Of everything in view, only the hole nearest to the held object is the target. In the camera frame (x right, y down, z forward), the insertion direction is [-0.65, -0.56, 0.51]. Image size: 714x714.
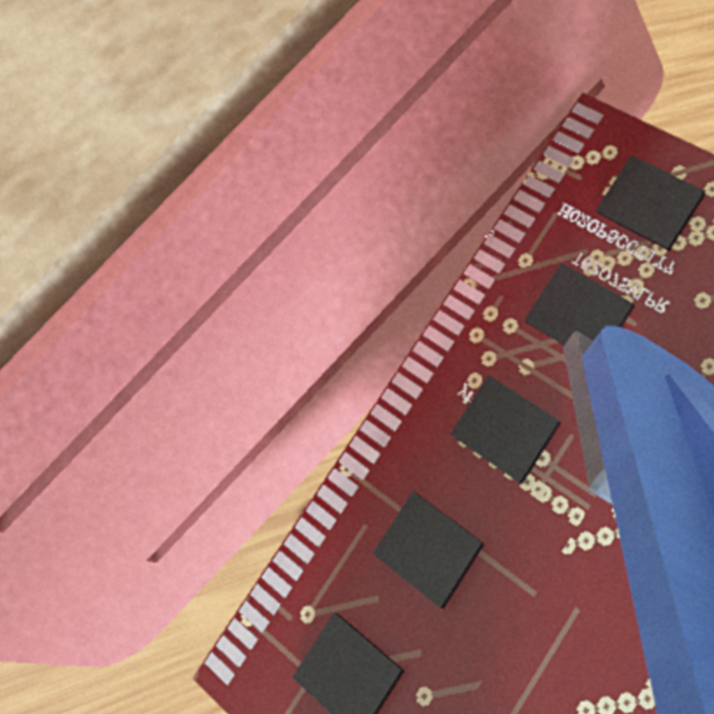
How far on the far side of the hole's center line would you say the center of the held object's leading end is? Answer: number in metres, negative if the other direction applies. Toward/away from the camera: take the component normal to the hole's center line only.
-0.0042

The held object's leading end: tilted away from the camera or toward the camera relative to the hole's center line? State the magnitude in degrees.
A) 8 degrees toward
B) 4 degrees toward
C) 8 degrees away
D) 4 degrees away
D

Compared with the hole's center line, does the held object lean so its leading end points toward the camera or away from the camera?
away

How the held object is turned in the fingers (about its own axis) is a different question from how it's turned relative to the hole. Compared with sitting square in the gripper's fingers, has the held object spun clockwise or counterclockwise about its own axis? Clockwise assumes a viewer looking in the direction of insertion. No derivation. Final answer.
clockwise

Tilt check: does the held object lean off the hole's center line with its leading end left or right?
left

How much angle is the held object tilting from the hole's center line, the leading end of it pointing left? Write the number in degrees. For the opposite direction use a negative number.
11
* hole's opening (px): [382, 317]
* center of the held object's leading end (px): [399, 371]
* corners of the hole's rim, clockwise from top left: [595, 84], [600, 92], [162, 556], [151, 554]
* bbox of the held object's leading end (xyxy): [199, 102, 577, 665]
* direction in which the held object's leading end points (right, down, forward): [-0.75, -0.40, 0.53]
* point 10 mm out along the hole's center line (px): [437, 374]
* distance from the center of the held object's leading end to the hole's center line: 0.0051 m
